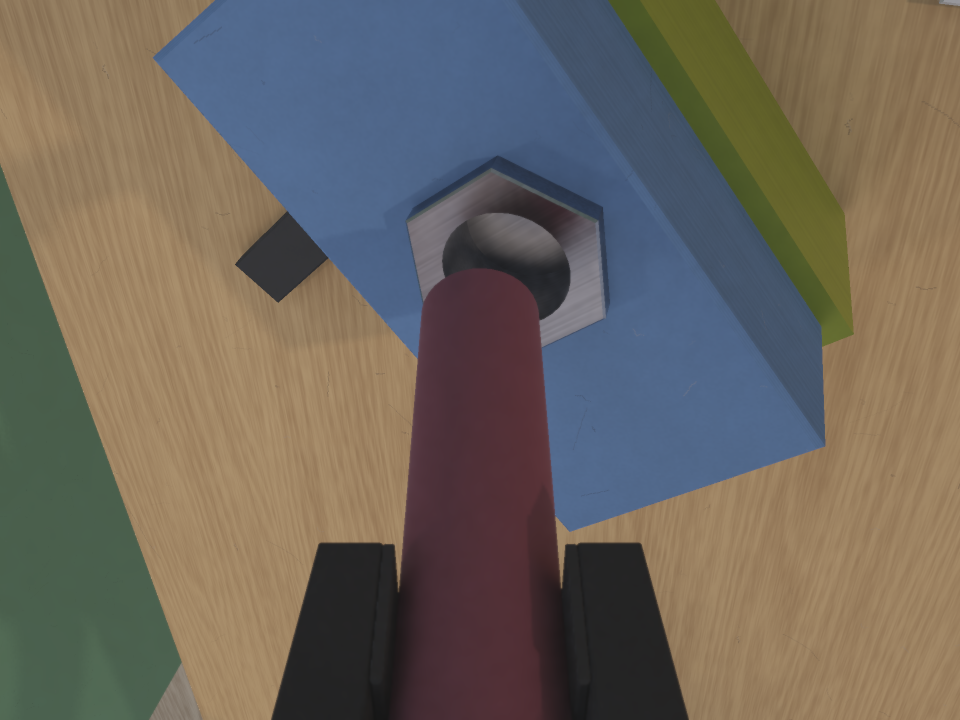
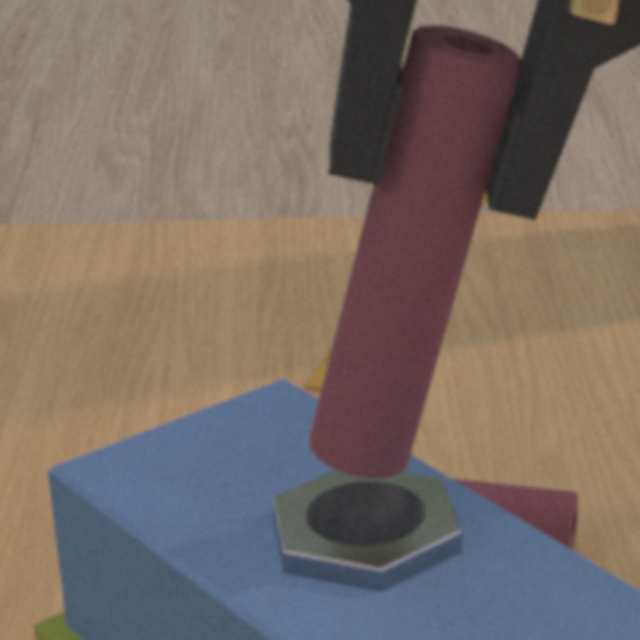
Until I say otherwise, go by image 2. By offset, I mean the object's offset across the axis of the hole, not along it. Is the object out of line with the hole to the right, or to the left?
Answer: left
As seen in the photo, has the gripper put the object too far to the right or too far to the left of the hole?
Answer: It has put it too far to the left.
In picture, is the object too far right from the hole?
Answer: No
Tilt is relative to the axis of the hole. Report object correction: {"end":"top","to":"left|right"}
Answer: {"end":"top","to":"left"}
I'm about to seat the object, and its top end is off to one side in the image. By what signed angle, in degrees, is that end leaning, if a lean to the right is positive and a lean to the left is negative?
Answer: 14.2°
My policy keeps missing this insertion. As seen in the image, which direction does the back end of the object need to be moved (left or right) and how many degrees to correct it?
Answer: Left, 14.2 degrees
